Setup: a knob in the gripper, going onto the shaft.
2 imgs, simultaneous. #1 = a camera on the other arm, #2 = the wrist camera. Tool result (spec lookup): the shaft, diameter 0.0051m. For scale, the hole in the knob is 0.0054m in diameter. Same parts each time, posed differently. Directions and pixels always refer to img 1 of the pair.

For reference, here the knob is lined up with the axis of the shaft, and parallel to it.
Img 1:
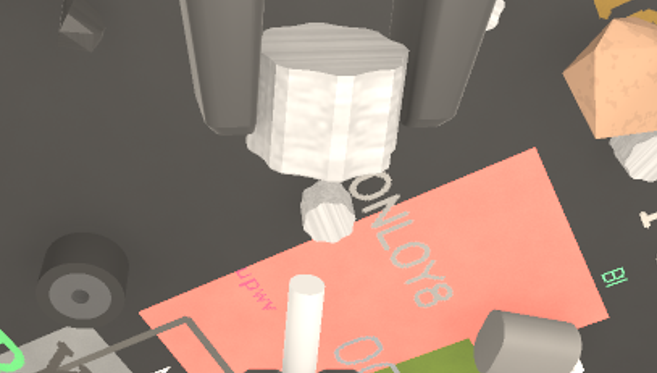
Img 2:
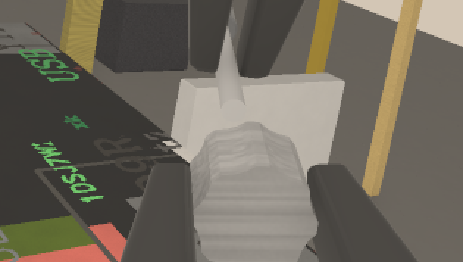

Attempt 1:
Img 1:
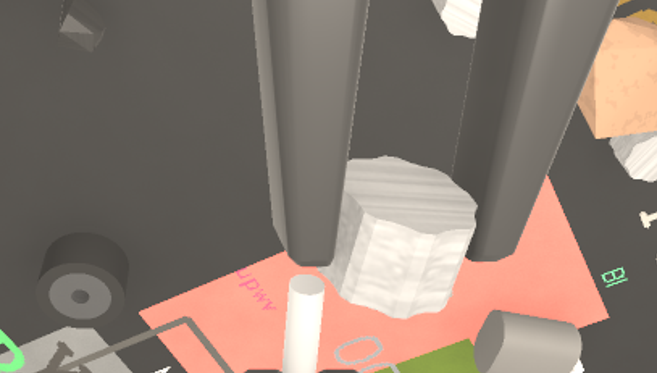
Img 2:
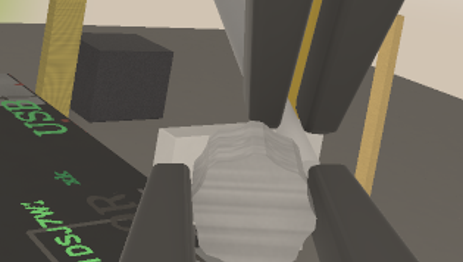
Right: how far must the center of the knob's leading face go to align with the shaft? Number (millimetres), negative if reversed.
-10.4
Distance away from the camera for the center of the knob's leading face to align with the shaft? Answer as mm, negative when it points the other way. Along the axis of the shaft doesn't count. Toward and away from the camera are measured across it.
-3.2
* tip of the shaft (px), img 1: (307, 284)
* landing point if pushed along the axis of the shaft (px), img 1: (380, 282)

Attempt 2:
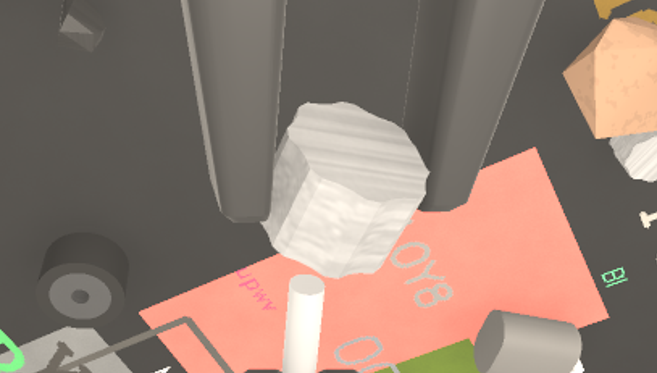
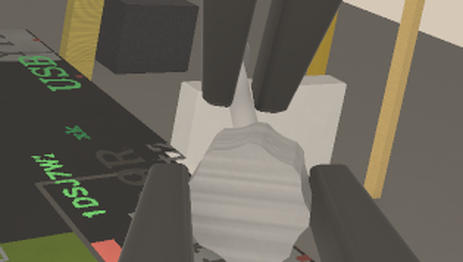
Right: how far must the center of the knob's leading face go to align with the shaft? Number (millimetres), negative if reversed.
-1.0
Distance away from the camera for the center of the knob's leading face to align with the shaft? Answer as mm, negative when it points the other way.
1.0
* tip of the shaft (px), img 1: (307, 284)
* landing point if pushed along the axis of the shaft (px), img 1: (313, 289)

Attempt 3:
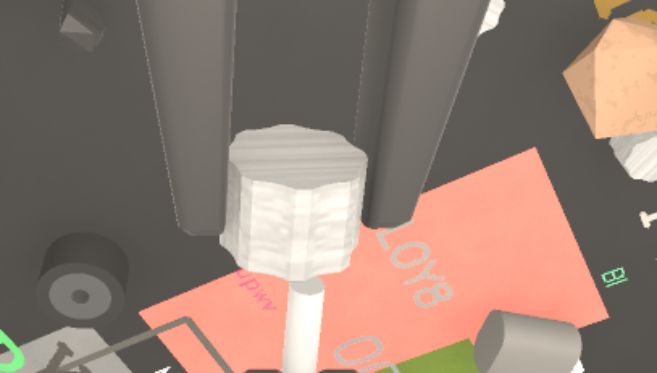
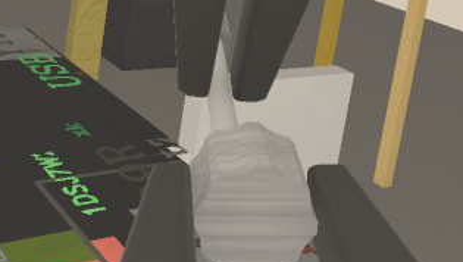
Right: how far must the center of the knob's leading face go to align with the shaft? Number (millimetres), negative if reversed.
3.3
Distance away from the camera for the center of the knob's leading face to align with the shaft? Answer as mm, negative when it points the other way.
-1.3
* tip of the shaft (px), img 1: (307, 284)
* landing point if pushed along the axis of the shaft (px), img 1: (285, 276)

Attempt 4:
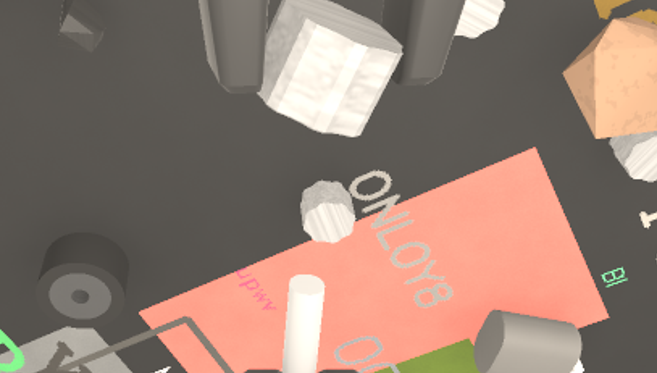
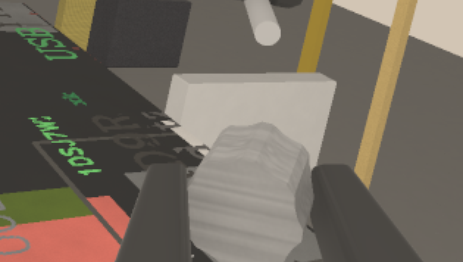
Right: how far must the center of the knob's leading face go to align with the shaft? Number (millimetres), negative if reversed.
2.7
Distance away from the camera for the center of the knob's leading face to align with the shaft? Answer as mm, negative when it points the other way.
-17.8
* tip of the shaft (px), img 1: (307, 284)
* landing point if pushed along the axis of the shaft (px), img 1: (295, 219)

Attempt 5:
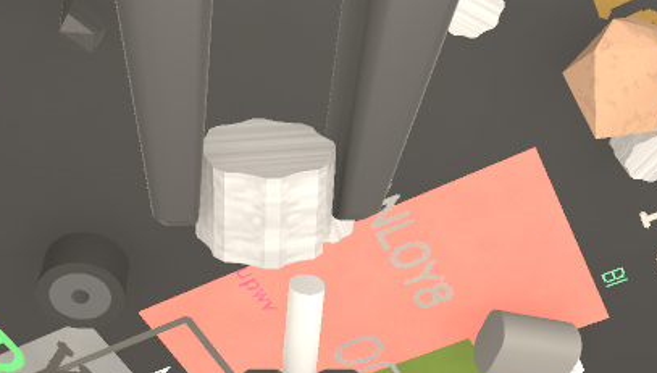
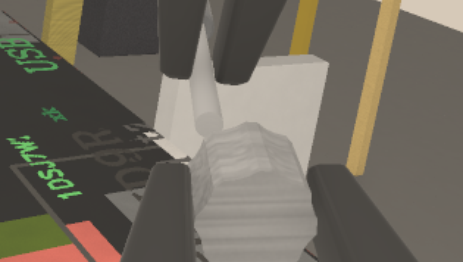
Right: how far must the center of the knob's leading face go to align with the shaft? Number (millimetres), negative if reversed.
7.0
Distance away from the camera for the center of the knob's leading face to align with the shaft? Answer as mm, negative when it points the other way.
-4.1
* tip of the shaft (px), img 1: (307, 284)
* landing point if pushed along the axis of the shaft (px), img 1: (261, 263)
